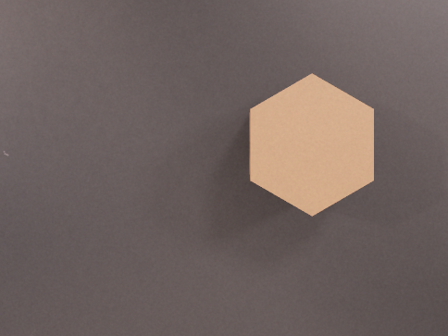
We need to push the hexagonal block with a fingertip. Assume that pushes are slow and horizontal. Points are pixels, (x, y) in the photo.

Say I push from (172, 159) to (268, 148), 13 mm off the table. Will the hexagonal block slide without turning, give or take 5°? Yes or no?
Yes
